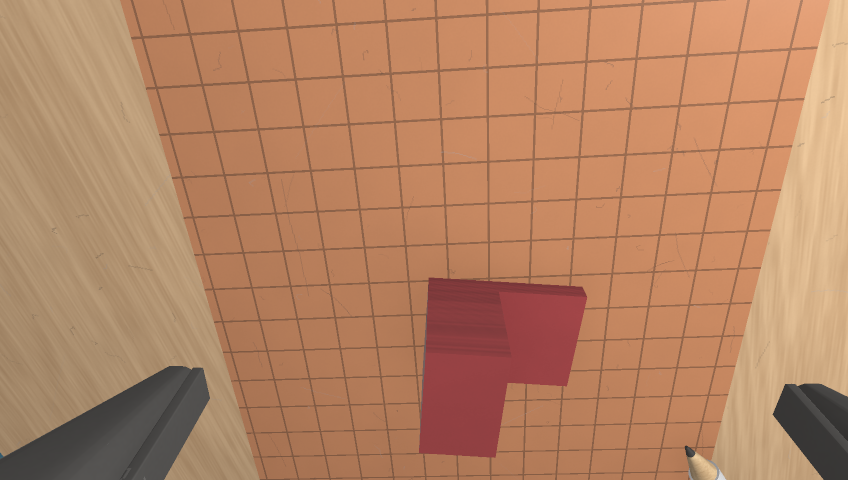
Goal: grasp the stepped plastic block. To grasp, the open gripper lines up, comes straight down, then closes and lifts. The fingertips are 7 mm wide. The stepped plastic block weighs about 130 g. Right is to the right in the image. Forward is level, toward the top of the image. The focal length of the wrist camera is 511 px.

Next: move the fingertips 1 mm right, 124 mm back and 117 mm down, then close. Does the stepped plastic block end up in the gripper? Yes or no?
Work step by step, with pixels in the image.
Open fingertips: (355, 414) and (557, 420)
Their height above the table: 39 mm
Way in: clear.
The fingers overlap it by 21 mm from their tips.
Width at the pads: 34 mm
Once gripped, the pads press on it head-on.
Weight: about 130 g
Center of mass: (473, 357), 28 mm horizontally from the middle of where it's gripped
The pads can hold that.
Answer: Yes

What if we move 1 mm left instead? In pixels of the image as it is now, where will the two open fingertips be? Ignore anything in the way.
(202, 382) and (771, 398)

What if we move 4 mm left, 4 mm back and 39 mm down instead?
(258, 286) and (657, 296)

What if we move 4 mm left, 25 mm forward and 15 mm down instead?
(195, 215) and (750, 227)

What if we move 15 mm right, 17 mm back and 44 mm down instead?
(342, 320) and (714, 329)

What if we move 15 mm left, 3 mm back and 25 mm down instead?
(188, 312) and (633, 323)

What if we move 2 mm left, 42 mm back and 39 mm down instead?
(284, 402) and (637, 412)

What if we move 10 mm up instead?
(181, 427) and (816, 446)

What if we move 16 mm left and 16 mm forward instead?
(93, 303) and (707, 318)
